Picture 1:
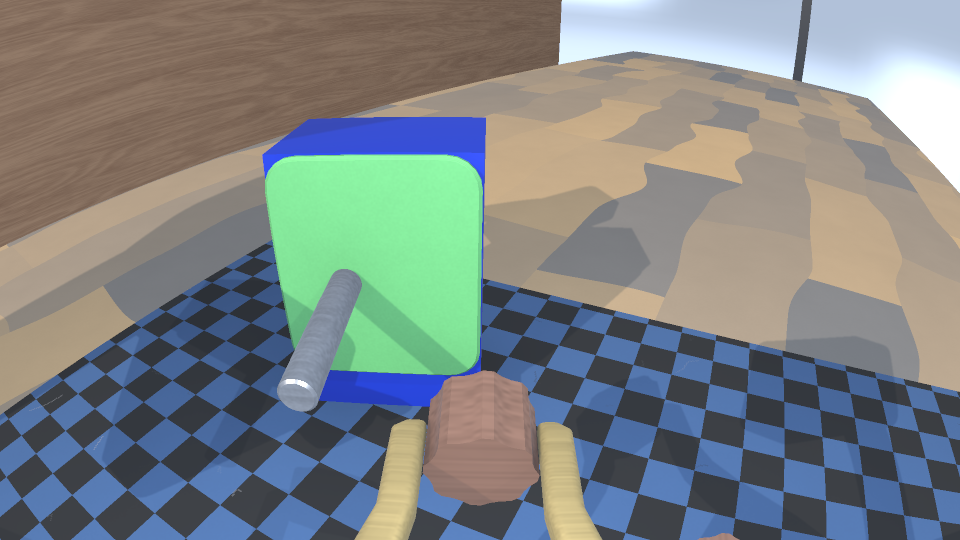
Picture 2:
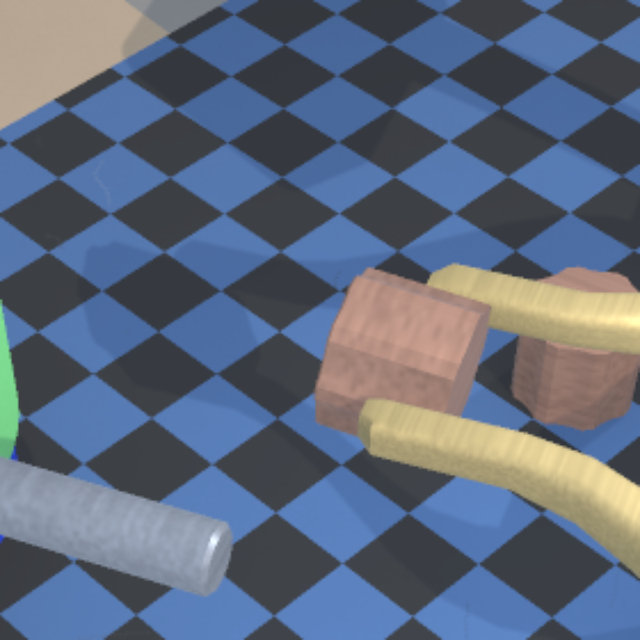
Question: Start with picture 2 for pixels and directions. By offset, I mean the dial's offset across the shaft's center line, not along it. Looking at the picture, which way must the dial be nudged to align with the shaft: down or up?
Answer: Down
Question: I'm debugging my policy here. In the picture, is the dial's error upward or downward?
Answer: Upward
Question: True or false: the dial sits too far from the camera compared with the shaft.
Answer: True
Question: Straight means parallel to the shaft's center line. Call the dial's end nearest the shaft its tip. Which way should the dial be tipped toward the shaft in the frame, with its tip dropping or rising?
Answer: dropping
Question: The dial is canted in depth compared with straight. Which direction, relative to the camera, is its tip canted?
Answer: Toward the camera
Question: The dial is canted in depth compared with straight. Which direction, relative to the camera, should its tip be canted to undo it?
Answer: Away from the camera
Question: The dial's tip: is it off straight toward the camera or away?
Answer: Toward, by 3°.
